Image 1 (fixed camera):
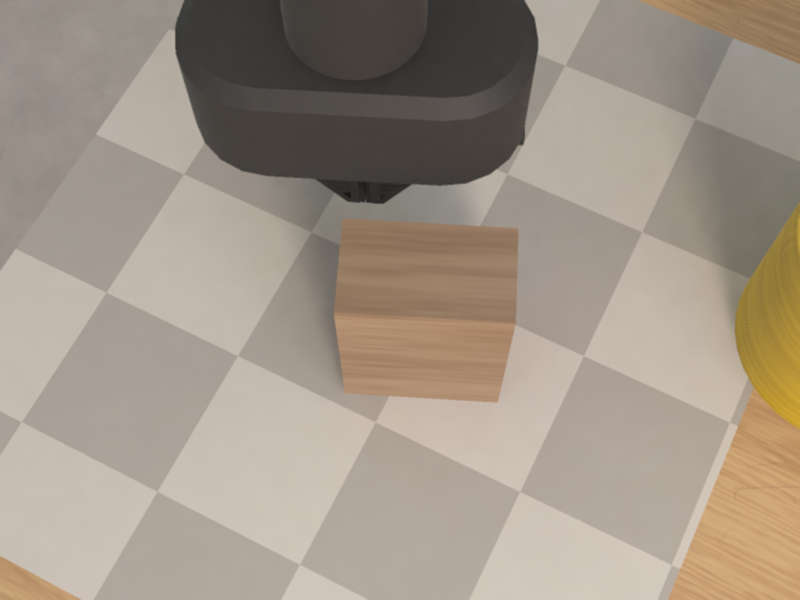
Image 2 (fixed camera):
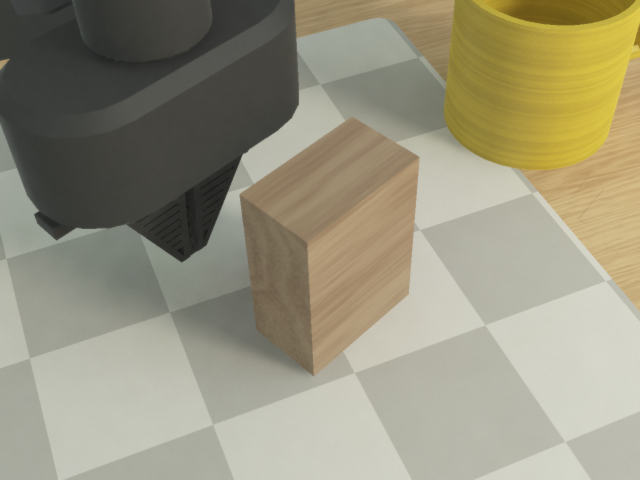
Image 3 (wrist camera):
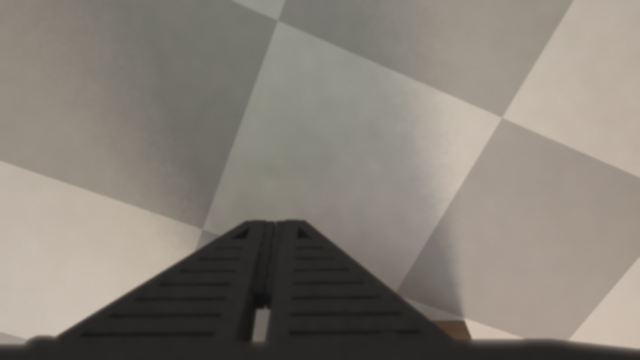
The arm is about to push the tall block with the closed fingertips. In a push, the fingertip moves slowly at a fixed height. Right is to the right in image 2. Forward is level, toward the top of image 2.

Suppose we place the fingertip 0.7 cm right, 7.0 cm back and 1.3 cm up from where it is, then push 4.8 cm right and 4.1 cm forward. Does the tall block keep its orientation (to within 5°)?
Yes.
